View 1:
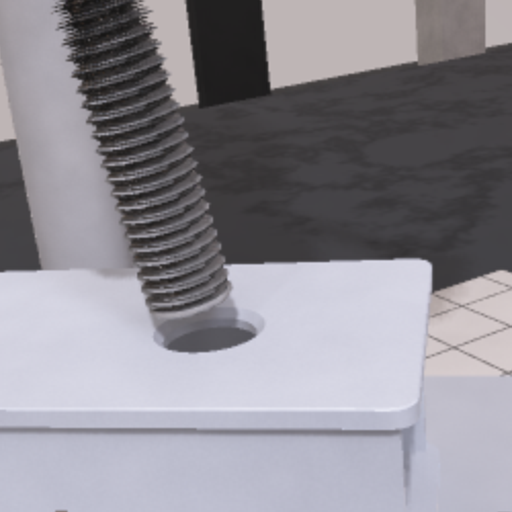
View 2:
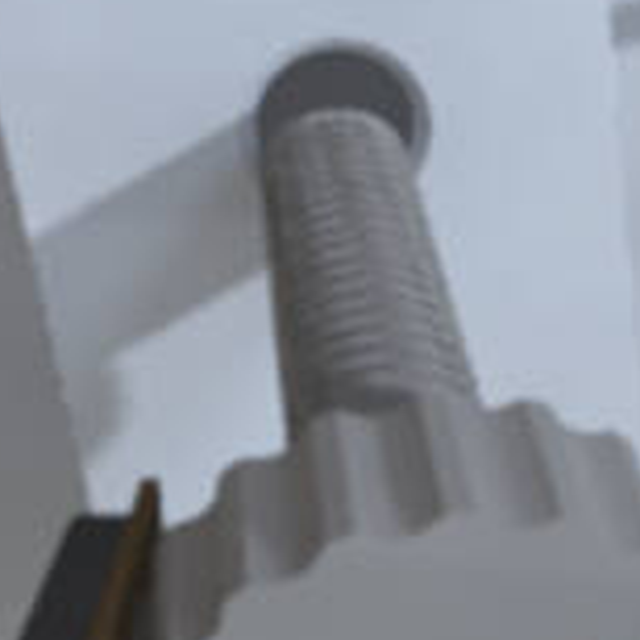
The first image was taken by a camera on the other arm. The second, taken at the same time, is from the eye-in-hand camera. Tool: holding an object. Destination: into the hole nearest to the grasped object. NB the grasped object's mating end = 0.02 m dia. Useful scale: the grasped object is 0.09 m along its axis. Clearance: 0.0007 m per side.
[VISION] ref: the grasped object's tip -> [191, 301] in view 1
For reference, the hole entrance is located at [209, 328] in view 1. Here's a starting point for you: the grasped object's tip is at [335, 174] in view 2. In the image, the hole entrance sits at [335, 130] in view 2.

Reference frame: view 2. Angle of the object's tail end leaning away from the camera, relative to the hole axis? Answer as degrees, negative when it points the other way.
+8.2

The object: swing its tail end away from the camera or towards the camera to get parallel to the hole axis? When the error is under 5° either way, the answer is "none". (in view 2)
Towards
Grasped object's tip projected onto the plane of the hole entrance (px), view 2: [333, 156]
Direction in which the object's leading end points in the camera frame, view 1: [0.25, 0.90, 0.37]
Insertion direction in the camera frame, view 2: [-0.09, -0.35, 0.93]

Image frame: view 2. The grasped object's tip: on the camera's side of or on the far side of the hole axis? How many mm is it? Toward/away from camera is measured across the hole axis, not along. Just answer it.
Far side, 4 mm

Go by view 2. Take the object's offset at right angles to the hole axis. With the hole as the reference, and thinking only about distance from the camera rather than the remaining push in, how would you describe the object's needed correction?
Closer to the camera
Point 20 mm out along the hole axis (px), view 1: [197, 244]
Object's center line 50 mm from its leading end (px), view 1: [123, 81]
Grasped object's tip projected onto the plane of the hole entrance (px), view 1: [194, 327]
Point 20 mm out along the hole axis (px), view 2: [342, 187]

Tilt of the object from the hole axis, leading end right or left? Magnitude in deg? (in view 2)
Left, 2.4°

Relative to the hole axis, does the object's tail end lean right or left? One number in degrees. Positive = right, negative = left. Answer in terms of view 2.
+2.4
